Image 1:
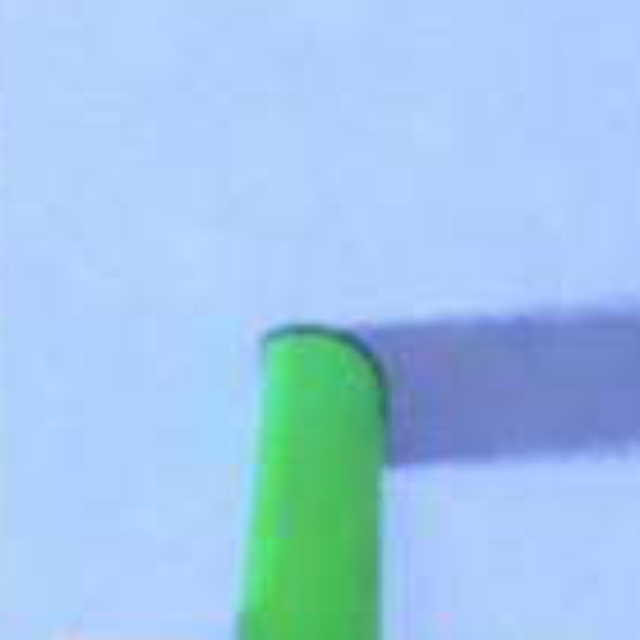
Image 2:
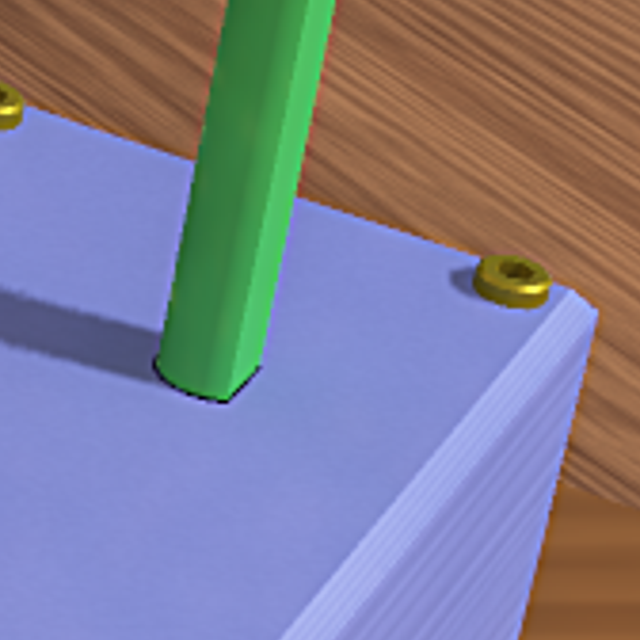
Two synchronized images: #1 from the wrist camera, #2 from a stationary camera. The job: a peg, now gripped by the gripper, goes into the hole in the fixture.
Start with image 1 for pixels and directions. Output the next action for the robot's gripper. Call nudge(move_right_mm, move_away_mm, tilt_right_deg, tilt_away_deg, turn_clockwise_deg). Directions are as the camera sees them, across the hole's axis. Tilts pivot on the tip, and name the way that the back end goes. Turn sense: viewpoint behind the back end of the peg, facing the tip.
nudge(0.0, -0.1, 0, 0, 0)
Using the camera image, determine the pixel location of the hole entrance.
(306, 402)
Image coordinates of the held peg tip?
(306, 404)
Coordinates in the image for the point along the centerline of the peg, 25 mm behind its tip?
(292, 596)
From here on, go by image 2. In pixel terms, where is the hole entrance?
(212, 373)
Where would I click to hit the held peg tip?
(213, 371)
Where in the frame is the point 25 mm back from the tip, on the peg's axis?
(281, 32)
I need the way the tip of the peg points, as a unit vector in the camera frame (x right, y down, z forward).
[-0.18, 0.81, 0.56]
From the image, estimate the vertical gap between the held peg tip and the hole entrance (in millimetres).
0 mm
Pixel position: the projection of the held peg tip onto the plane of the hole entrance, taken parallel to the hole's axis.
(213, 373)
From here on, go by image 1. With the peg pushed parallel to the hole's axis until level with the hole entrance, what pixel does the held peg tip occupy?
(306, 403)
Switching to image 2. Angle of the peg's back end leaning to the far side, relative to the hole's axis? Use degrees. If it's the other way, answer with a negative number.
0
